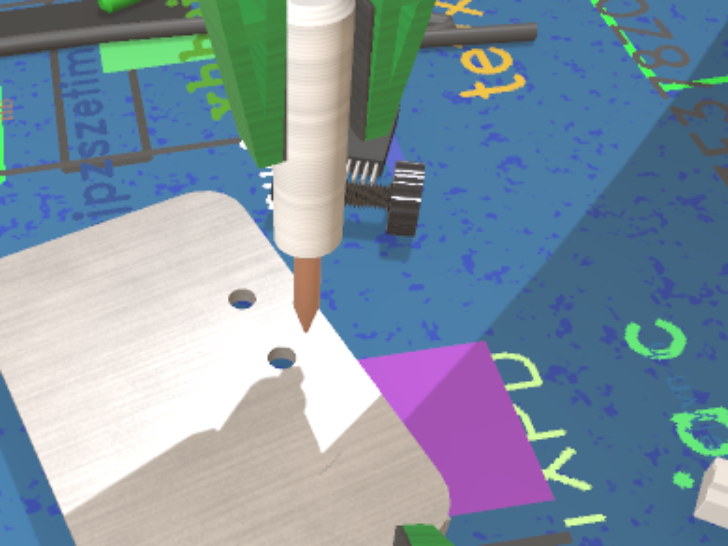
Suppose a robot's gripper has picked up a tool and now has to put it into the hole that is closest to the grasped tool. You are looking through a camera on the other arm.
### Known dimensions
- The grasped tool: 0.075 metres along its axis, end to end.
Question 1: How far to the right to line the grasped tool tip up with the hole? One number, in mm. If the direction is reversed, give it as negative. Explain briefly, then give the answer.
Leading end at x=305, y=331, hole at x=281, y=357
Gap along the axis ≈ 8.1 mm
Pushed straight in, it lands at x=304, y=355
Its miss has a component of 22.1 px to the right
Scale that way ≈ 4.53 px/mm
Offset = 22.1 / 4.53 = 4.9 mm
Final answer: -4.9

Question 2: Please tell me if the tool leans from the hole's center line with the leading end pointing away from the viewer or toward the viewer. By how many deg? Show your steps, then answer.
If it were straight, the tool would be seen about 41° from end-on
It's seen about 43° from end-on
Its tail end leans 43 - 41 = 2° away from the viewer, so its leading end points toward the viewer
Final answer: Toward, 2 deg

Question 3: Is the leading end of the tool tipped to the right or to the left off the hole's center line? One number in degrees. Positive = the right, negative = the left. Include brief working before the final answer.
Leading end at x=305, y=331
50 mm back along its center line: x=309, y=133
If it were straight, that would be at x=320, y=140
The difference has a component of 10.7 px to the left
At about 5.86 px/mm, that's 10.7 / 5.86 = 1.8 mm
Its tail end leans asin(1.8 / 50) = 2° that way, so its leading end points to the right
Final answer: 2
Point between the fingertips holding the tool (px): x=312, y=134
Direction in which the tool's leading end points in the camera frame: [0.09, 0.61, 0.79]
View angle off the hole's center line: 39 deg
